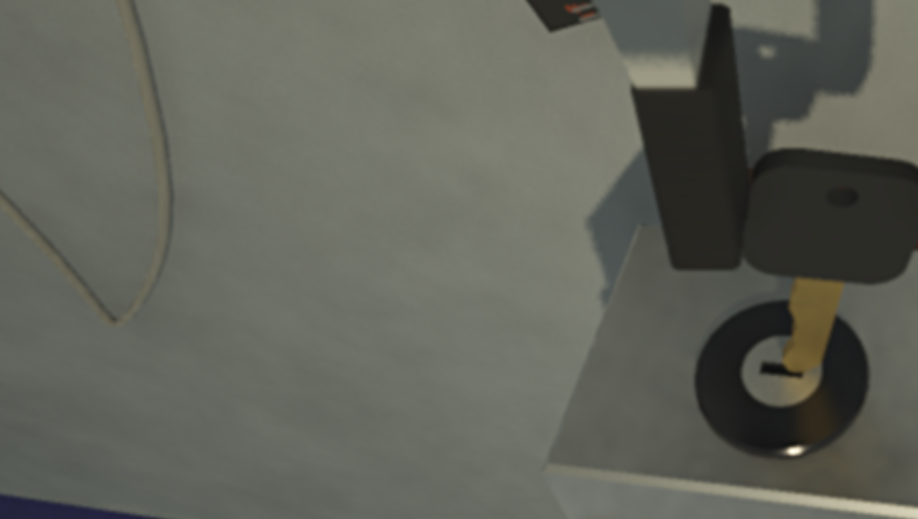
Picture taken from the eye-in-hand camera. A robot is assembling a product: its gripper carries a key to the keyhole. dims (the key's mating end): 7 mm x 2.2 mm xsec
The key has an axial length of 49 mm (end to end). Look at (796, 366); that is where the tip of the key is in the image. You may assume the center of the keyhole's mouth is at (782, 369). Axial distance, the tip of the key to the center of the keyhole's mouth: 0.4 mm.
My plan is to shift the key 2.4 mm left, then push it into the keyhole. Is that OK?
Not yet. Swing the key's tail end 9 deg left and 3 deg away from the camera, pivoting on its tip. Roll it 7 deg clockwise, as seen from its tail end. Then make that move, and slide it straight in.
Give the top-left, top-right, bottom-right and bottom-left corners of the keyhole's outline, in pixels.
(761, 361), (805, 365), (802, 378), (759, 373)
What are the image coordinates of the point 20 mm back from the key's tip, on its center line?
(813, 298)
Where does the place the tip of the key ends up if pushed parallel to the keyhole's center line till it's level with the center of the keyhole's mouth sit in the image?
(796, 367)
